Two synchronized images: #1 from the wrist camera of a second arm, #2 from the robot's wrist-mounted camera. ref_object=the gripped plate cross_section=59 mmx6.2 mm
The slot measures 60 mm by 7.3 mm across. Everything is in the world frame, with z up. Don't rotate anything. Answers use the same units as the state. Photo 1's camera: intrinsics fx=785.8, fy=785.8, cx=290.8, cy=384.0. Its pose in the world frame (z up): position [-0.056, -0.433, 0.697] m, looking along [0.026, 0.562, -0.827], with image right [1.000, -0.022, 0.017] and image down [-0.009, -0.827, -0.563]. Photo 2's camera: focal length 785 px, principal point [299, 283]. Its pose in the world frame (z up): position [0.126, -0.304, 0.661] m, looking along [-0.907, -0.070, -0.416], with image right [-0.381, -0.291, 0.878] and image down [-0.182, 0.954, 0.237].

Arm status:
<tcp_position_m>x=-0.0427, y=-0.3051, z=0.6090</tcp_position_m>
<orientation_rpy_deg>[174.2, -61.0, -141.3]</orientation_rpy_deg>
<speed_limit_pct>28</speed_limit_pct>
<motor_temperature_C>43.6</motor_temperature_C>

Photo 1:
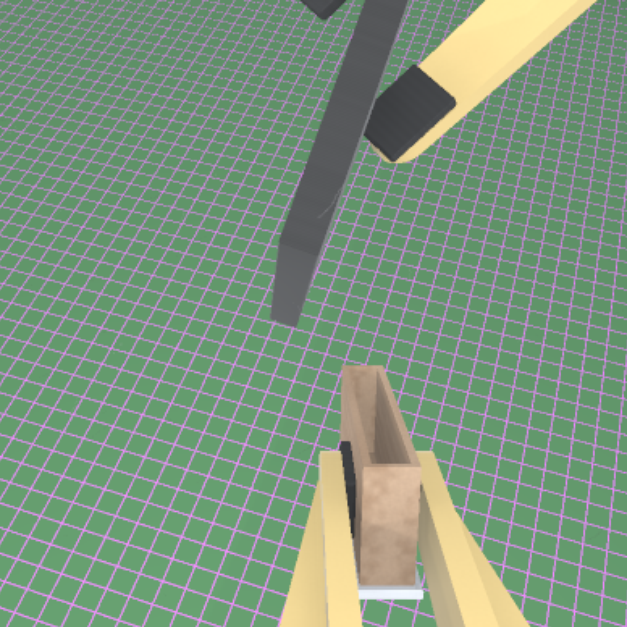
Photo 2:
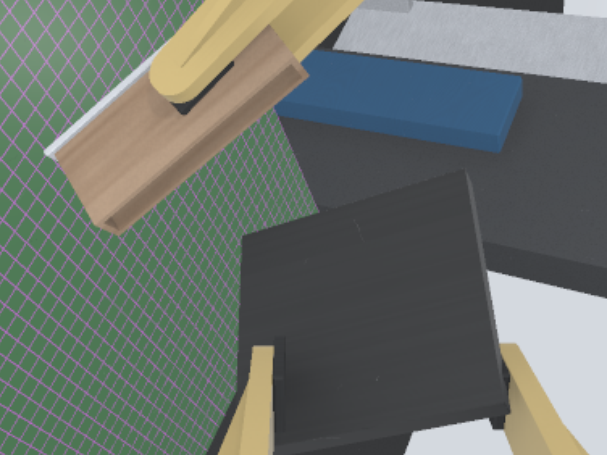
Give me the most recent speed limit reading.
28%
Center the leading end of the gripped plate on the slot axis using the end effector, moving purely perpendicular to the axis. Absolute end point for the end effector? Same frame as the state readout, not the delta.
x=-0.0235, y=-0.2901, z=0.5975
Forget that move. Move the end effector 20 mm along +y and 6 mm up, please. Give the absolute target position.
x=-0.0427, y=-0.2851, z=0.6150
